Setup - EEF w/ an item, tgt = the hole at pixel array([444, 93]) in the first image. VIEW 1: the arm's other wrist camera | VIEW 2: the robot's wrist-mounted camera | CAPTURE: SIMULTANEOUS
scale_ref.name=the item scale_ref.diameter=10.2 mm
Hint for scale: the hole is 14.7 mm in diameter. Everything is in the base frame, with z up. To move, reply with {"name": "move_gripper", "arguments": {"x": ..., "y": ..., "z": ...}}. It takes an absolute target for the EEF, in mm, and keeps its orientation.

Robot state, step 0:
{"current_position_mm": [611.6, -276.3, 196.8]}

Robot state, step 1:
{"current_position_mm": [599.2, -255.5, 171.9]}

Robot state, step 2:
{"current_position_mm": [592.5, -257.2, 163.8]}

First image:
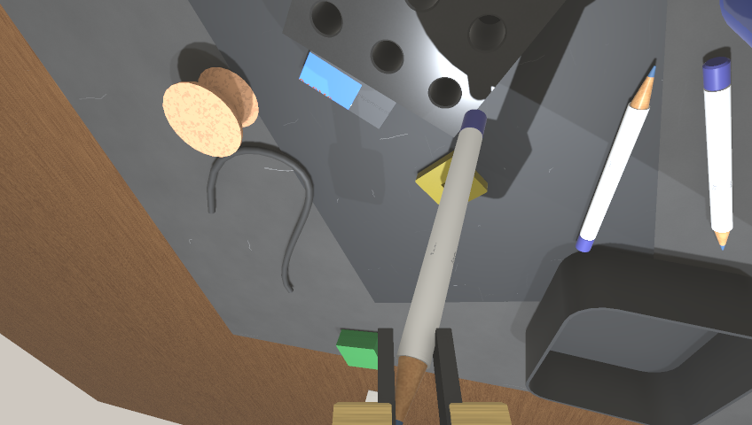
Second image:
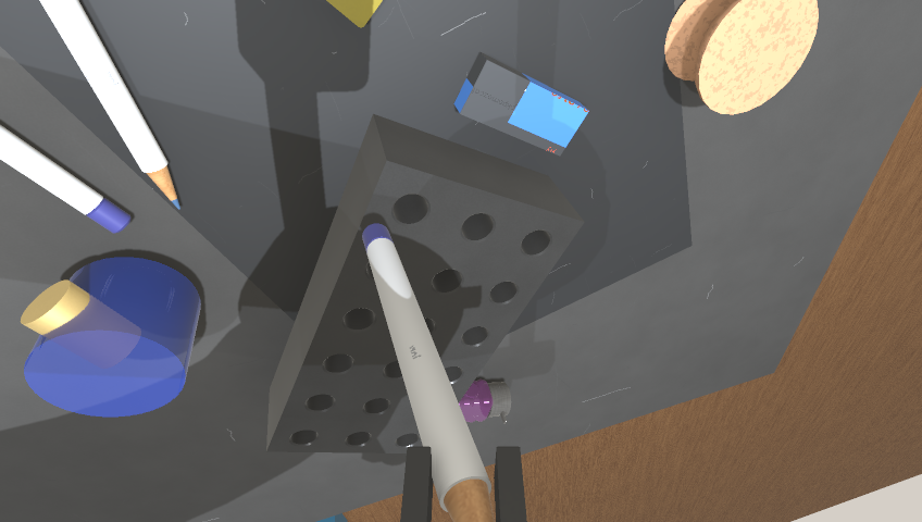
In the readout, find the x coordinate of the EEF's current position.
592.5
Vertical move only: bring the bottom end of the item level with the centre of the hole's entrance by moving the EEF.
{"name": "move_gripper", "arguments": {"x": 592.5, "y": -257.2, "z": 148.5}}
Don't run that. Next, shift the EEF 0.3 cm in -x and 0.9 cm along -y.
{"name": "move_gripper", "arguments": {"x": 589.5, "y": -266.2, "z": 163.8}}
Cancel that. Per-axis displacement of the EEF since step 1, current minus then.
[-6.7, -1.7, -8.1]
